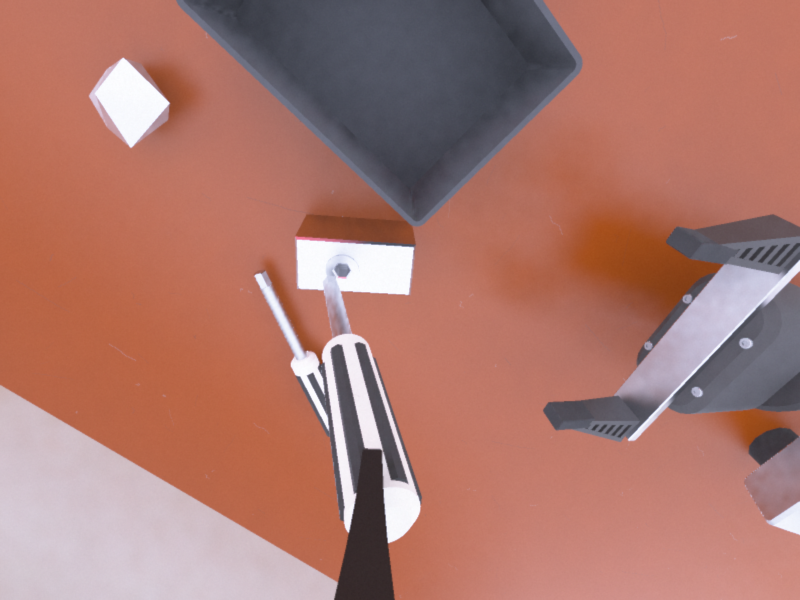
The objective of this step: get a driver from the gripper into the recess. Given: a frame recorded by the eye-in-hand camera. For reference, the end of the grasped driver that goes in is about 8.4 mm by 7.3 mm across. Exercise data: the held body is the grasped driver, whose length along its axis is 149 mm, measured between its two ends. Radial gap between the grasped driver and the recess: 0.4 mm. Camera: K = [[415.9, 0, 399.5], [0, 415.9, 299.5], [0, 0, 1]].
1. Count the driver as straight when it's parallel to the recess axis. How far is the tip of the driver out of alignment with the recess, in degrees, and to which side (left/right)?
10 degrees, left
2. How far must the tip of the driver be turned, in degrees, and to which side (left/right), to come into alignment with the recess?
10 degrees, right
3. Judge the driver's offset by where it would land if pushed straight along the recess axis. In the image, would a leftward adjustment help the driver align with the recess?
No
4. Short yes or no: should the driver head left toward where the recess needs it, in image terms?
No
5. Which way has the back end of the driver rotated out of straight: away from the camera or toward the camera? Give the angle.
Toward the camera, 6°
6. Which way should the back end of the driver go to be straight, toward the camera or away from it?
Away from the camera, by 6°.
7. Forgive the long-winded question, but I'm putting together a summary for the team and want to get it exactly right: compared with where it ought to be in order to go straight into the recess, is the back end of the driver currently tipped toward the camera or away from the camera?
Toward
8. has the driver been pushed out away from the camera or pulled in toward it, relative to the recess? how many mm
pushed out away from the camera, 5.2 mm
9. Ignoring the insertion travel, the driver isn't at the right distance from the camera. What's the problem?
It's too far from the camera.
